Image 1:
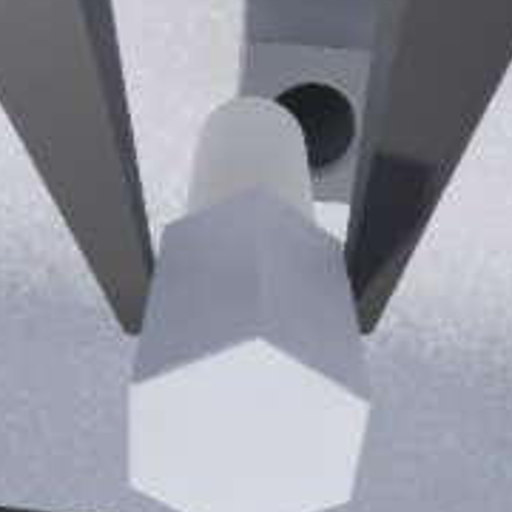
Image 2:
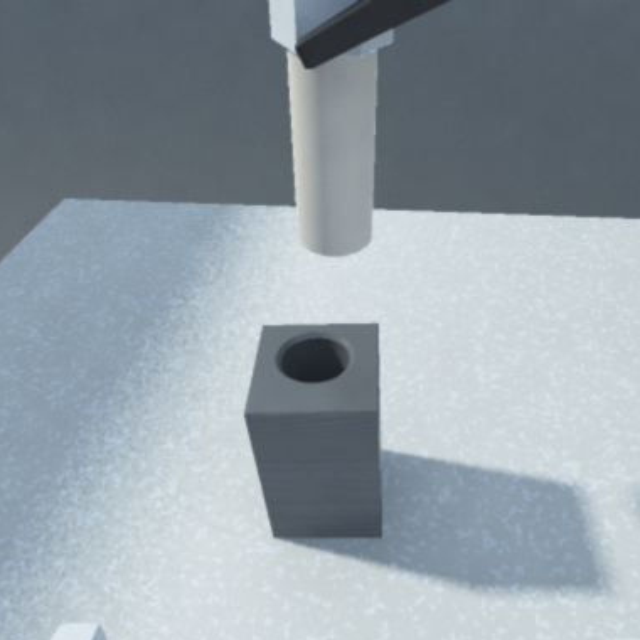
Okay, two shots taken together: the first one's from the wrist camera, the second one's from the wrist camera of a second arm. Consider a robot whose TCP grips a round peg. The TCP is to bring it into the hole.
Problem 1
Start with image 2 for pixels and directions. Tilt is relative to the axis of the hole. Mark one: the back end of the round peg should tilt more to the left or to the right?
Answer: left

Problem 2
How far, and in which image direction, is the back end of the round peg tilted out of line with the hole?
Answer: 3° to the right

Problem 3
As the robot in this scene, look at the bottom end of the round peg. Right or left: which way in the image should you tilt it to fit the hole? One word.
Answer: right

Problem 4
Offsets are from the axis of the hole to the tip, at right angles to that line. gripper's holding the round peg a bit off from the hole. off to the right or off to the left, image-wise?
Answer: to the right

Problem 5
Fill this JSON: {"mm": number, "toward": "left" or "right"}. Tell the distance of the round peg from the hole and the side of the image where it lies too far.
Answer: {"mm": 10.7, "toward": "right"}

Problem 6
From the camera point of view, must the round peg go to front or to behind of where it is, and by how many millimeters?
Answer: To front, 16.1 mm
